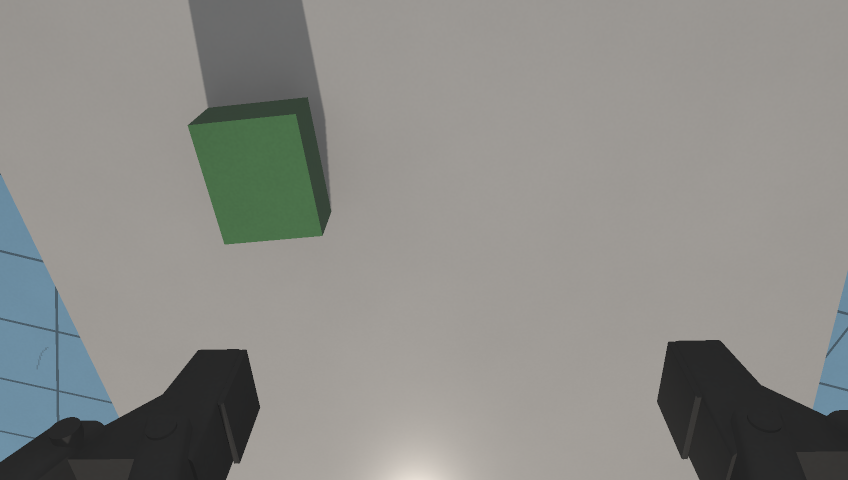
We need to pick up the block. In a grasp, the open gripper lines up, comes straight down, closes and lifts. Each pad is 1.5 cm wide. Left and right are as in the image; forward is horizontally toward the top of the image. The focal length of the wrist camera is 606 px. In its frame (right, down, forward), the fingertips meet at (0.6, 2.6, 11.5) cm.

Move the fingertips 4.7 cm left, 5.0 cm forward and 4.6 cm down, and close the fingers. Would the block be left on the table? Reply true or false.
true

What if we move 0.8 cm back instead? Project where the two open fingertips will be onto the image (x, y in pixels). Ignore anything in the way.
(259, 410) and (653, 404)

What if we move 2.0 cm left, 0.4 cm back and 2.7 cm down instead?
(205, 312) and (534, 305)

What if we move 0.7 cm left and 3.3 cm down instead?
(263, 284) and (588, 276)
